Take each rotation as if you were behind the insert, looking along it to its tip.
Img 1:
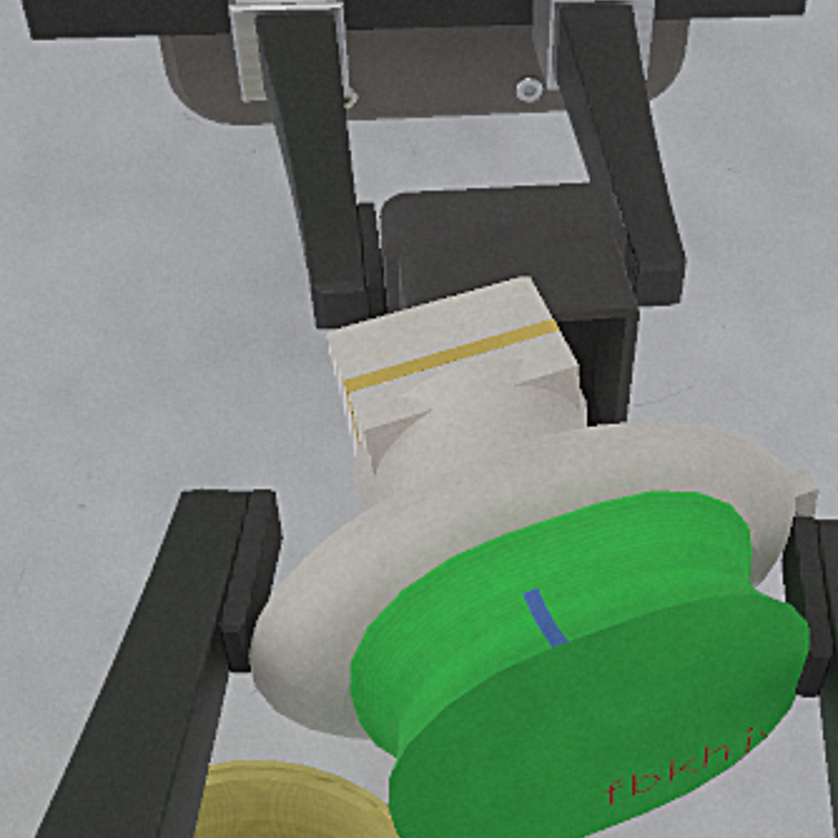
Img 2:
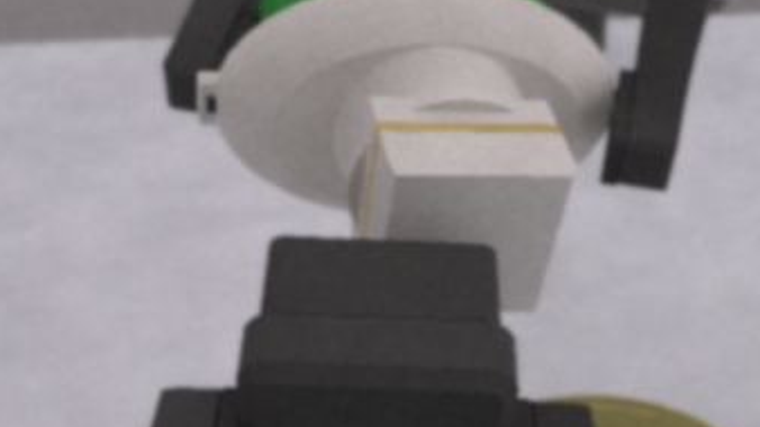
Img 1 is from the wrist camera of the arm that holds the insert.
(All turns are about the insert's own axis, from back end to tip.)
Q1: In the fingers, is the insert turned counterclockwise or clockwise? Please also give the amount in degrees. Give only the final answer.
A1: 5 degrees counterclockwise
